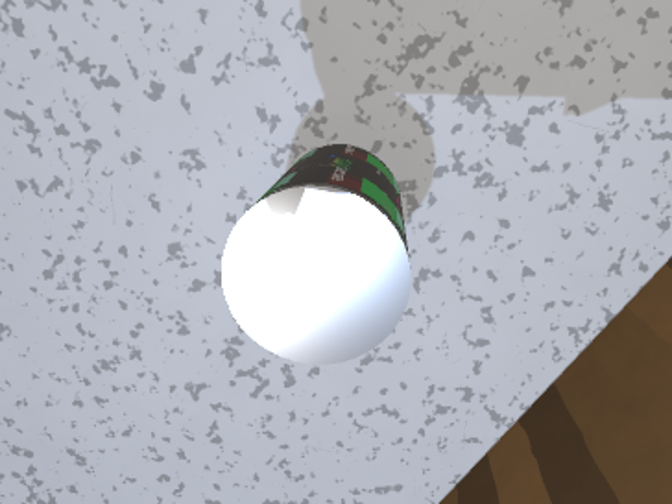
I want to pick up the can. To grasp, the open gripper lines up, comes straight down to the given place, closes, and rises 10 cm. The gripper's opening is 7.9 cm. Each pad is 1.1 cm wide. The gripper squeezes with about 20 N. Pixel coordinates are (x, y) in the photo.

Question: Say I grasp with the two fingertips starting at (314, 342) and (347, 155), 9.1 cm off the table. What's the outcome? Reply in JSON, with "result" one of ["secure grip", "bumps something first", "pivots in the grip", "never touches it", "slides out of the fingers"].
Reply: {"result": "secure grip"}
